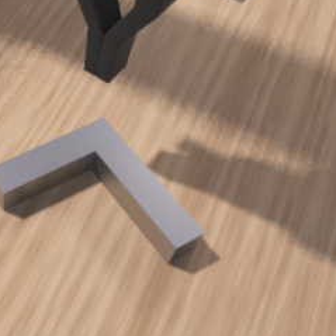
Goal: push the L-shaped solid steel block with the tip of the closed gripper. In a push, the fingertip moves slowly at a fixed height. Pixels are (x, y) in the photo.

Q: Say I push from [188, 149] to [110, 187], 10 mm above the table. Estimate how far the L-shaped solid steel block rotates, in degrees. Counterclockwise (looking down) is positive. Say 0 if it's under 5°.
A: -6
